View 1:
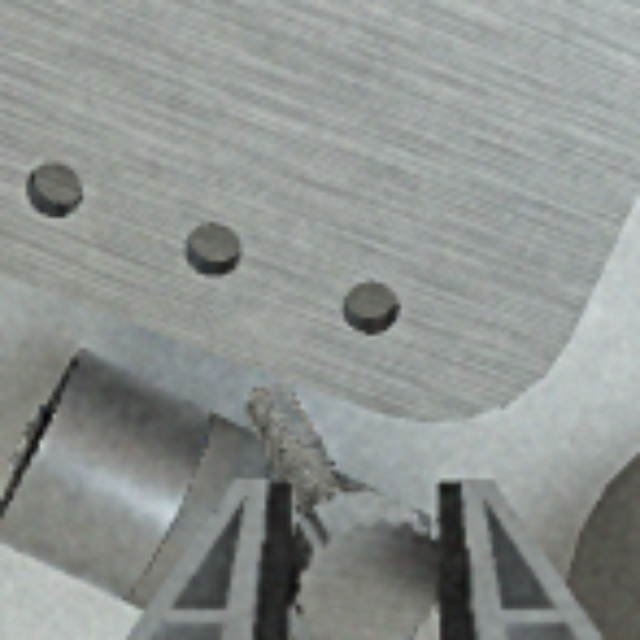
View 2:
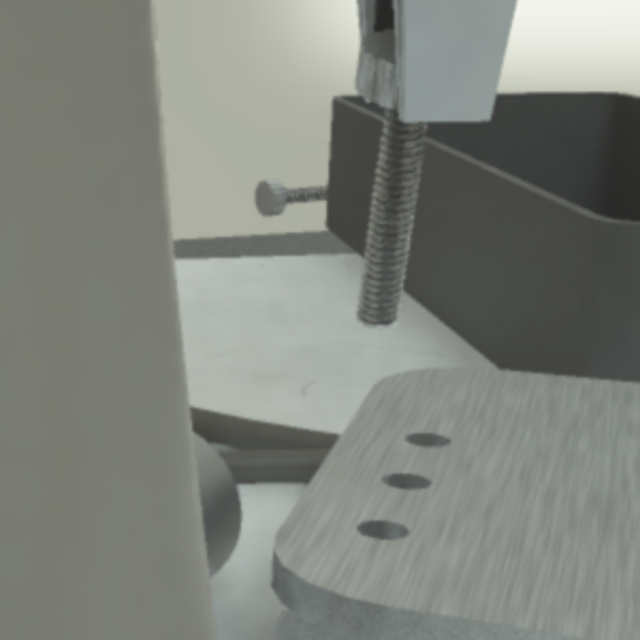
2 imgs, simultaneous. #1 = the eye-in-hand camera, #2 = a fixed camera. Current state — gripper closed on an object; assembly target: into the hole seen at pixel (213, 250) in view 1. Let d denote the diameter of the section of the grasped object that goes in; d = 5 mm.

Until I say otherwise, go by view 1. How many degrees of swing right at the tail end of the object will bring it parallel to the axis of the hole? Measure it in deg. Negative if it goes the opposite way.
-16
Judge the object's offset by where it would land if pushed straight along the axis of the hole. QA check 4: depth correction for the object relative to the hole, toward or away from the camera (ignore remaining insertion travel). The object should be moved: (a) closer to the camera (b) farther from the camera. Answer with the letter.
a
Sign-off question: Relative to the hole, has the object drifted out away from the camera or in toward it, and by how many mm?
Out away from the camera, 5.3 mm
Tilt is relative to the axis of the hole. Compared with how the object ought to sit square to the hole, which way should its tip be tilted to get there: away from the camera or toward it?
Toward it
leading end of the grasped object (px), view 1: x=270, y=403
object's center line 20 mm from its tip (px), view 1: x=324, y=501
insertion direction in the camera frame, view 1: [0.00, -0.27, 0.96]
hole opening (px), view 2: x=406, y=481
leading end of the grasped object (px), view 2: x=376, y=319
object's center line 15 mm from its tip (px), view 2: x=393, y=207
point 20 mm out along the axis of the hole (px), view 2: x=417, y=331
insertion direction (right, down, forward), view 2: [0.01, 0.96, 0.28]
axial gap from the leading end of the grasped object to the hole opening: 2.33 cm
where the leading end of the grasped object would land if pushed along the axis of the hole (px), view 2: x=365, y=501
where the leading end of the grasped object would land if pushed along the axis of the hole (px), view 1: x=281, y=309
